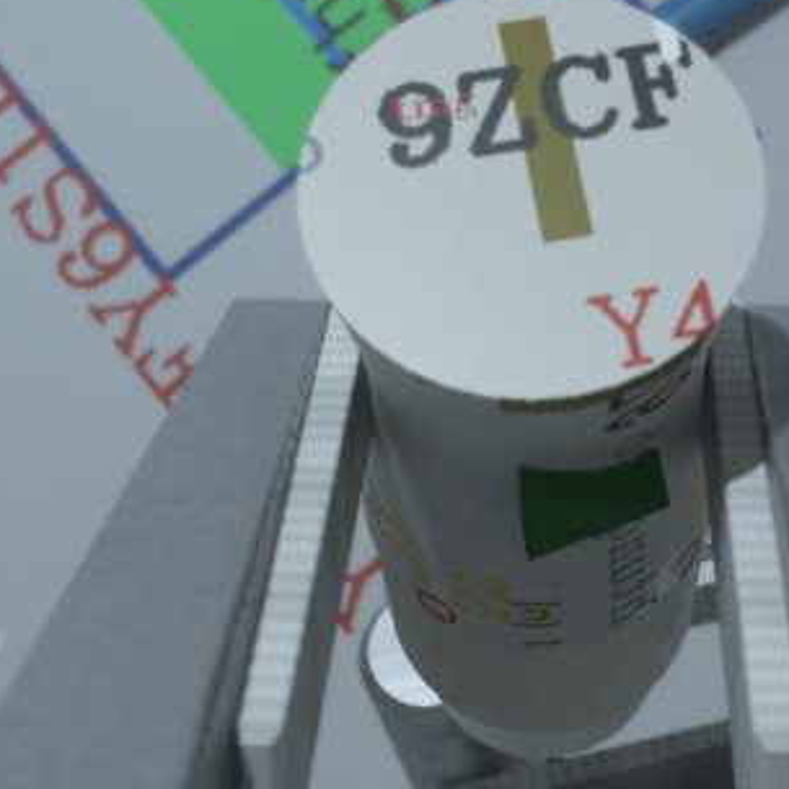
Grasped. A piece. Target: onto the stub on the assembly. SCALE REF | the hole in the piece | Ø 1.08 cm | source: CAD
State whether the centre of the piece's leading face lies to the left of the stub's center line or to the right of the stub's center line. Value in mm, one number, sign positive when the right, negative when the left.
+7.5
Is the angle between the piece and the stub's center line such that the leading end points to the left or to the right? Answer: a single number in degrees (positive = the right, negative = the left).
-4
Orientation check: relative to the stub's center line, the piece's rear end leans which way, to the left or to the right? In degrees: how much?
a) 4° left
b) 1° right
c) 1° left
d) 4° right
d
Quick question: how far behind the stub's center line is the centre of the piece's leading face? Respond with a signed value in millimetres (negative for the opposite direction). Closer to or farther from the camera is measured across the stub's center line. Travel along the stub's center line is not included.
-4.2
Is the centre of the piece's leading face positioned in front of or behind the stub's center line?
In front
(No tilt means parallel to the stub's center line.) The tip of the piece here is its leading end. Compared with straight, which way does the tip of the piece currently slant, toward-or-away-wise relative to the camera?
Away from the camera
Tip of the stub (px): (430, 645)
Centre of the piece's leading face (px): (543, 637)
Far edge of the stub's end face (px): (412, 591)
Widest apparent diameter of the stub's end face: 126 px
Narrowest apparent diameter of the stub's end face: 114 px
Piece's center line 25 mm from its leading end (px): (539, 505)
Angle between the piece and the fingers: 54°
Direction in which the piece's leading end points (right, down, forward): [0.00, 0.54, 0.84]
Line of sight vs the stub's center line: 25°
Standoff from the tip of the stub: 4.1 mm
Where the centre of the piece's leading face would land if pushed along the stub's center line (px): (549, 661)
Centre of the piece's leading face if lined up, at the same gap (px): (420, 621)
